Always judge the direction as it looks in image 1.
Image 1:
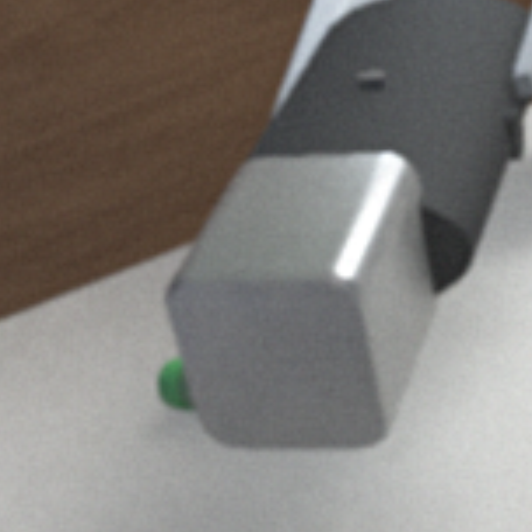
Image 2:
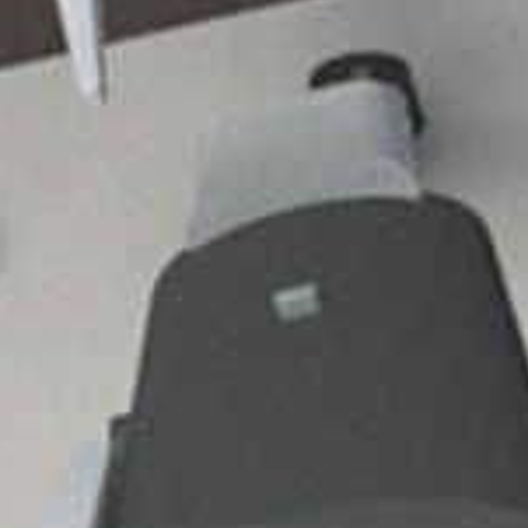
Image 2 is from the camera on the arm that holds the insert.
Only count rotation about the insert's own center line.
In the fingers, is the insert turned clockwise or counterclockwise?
Clockwise
